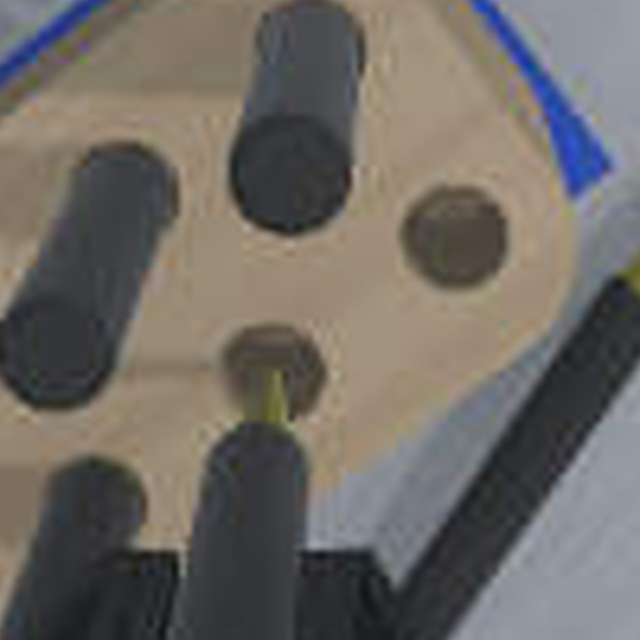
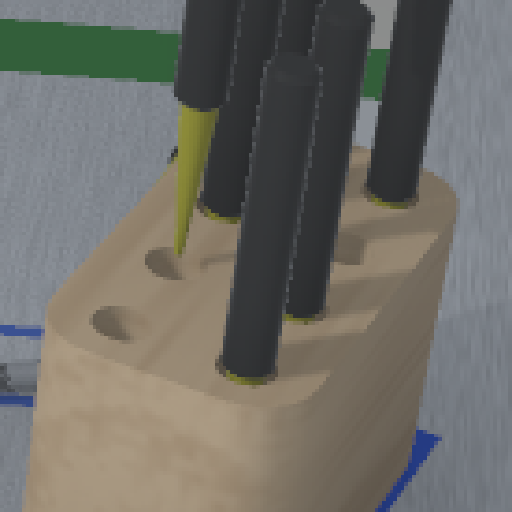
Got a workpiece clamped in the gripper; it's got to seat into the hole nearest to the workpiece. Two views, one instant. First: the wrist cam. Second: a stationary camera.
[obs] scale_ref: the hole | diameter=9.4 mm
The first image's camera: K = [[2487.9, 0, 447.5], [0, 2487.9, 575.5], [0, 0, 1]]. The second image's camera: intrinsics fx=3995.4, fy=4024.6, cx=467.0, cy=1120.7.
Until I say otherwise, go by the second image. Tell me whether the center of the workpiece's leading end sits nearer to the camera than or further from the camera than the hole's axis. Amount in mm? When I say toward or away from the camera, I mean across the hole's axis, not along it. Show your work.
The second image: leading end at (178, 254), hole at (175, 264)
The first image: leading end at (272, 373), hole at (271, 374)
Let g be the gap along the axis, d the offset away from the second image's camera, and s the offset to the right in the second image
s ≈ 0.2 mm
In the second image it looks 1.5 mm out along the axis: 0.86 g + 0.51 d = 1.5
In the first image it looks -0.1 mm out along the axis: 0.29 g + 0.87 d - 0.4 s = -0.1
Solving: g = 2.2 mm, d = -0.8 mm
Final answer: Nearer, 0.8 mm

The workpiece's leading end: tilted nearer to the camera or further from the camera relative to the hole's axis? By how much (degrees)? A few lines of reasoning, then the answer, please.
If it were straight, the workpiece would be seen about 59° from end-on
It's seen about 59° from end-on
Its tail end leans 59 - 59 = 0°
Final answer: 0 degrees
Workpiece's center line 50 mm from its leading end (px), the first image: (240, 588)
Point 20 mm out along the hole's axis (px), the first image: (260, 447)
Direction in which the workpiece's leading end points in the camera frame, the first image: [-0.02, -0.36, 0.93]
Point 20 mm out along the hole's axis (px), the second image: (192, 145)
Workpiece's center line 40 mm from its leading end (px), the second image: (212, 9)
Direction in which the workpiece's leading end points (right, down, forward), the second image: [-0.17, 0.73, 0.67]
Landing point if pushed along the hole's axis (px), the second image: (176, 266)
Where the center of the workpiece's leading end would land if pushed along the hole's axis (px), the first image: (273, 366)
